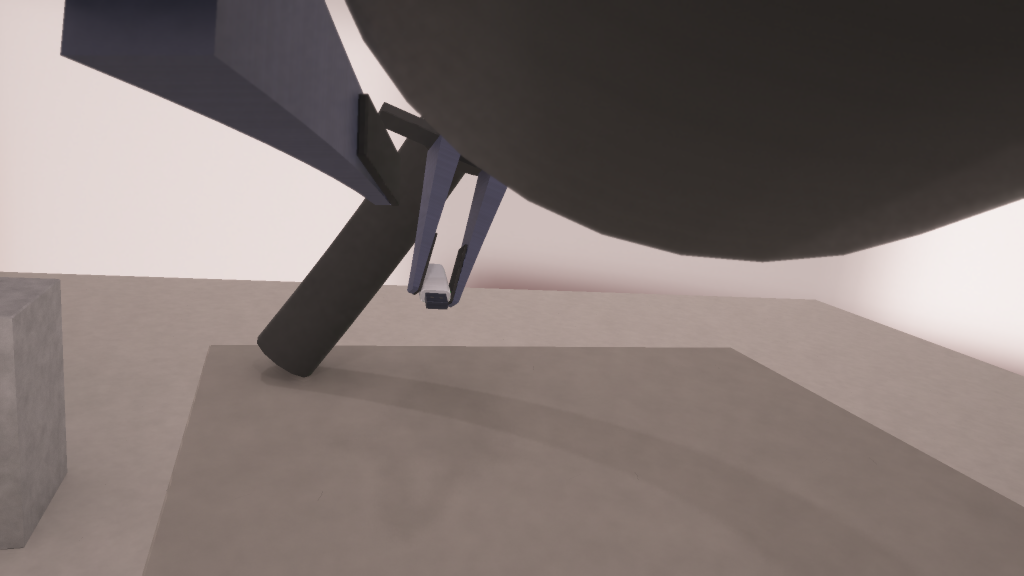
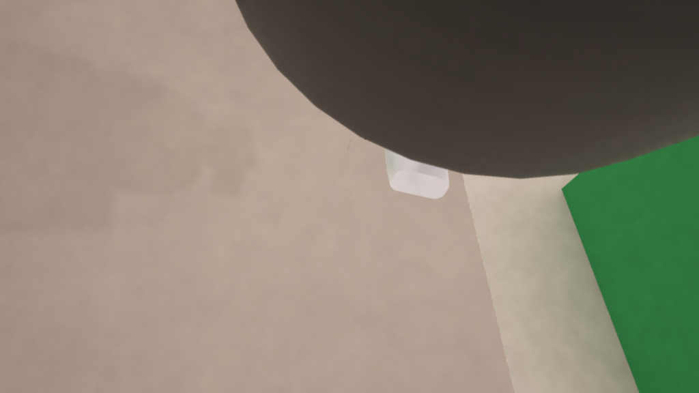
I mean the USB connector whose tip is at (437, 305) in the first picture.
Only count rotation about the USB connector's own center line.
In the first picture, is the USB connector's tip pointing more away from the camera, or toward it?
Toward

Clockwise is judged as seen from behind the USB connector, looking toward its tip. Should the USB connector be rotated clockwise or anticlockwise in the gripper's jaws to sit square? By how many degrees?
17 degrees anticlockwise

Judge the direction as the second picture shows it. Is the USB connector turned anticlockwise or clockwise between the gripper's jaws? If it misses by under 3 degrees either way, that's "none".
Clockwise
